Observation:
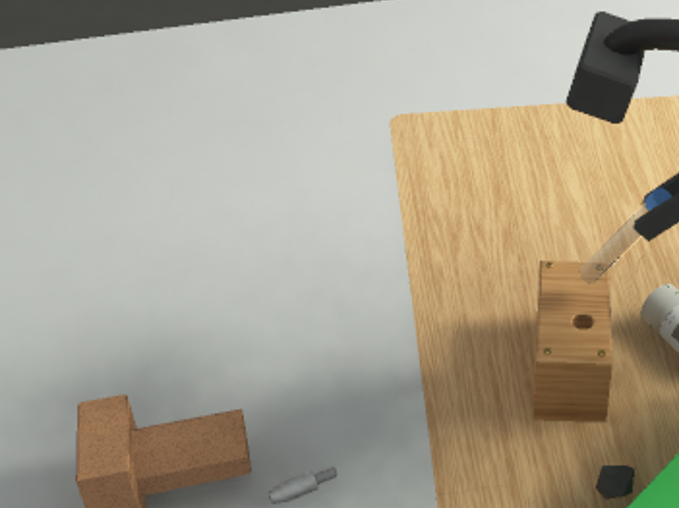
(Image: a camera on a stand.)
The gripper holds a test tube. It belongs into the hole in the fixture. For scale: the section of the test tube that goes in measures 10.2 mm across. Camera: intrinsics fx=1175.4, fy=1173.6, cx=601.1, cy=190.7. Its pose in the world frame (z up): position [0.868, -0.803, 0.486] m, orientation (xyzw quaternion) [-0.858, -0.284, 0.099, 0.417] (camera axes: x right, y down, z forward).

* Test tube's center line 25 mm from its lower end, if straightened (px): (590, 240)
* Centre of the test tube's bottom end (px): (587, 276)

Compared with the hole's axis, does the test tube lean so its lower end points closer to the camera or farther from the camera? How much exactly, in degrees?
9° farther

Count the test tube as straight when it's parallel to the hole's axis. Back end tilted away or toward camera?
toward

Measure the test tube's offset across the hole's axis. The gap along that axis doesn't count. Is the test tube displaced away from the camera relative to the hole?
Yes

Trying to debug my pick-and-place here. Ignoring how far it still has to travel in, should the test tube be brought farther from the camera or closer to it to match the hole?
Closer
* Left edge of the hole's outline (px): (572, 320)

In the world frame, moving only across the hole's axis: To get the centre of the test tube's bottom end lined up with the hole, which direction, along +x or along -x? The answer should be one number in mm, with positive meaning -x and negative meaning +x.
-10.0

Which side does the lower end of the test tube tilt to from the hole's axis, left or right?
Left

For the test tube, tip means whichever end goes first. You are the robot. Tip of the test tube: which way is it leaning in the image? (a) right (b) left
b

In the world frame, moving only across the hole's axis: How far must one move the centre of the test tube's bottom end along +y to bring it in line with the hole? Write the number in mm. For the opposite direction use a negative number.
-16.5
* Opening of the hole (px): (582, 321)
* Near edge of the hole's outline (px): (582, 328)

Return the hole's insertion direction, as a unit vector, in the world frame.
[0.00, 0.00, -1.00]
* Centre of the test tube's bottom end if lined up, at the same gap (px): (584, 301)
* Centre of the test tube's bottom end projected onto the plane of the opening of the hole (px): (585, 295)

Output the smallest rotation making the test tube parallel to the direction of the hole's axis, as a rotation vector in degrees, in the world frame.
[7, -27, 0]
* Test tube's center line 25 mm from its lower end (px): (611, 251)
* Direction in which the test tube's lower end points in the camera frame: [-0.51, 0.55, 0.66]
